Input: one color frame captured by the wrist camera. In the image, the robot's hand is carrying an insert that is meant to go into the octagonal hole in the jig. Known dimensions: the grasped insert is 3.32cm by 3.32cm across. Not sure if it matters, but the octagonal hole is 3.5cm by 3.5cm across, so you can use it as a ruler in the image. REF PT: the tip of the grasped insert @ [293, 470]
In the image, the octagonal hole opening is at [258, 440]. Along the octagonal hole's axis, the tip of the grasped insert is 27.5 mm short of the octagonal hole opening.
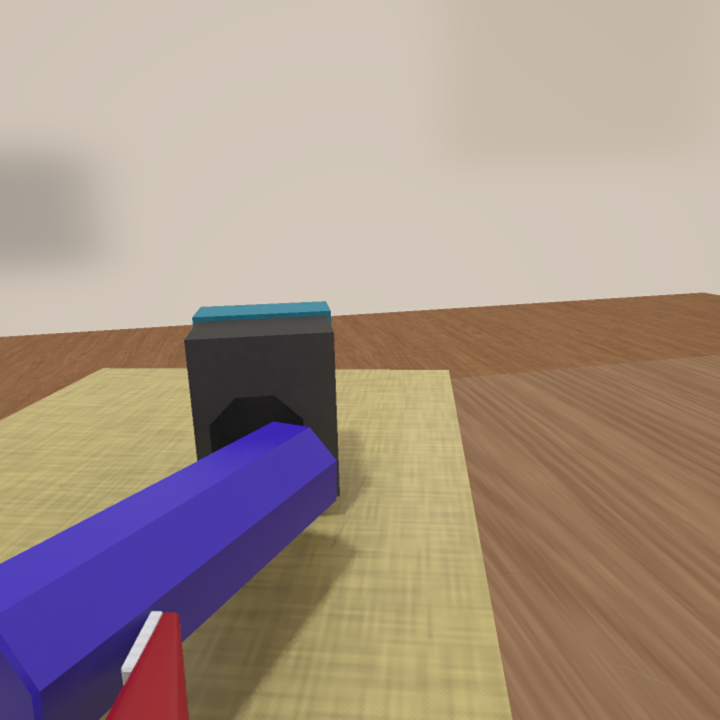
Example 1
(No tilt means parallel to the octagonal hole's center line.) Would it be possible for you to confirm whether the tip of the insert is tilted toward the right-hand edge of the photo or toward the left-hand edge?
It is tilted toward the right-hand edge.
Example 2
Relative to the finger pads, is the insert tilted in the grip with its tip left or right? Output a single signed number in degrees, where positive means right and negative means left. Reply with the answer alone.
23
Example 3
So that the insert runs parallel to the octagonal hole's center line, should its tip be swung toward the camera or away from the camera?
Toward
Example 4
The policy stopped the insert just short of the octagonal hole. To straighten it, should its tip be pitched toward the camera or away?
Its tip should be pitched toward the camera.
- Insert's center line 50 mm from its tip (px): [193, 541]
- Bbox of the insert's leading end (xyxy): [253, 424, 335, 516]
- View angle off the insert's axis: 38 degrees
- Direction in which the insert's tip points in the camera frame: [0.40, -0.18, 0.90]
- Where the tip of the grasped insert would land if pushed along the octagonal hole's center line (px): [291, 439]
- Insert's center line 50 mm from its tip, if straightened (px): [298, 559]
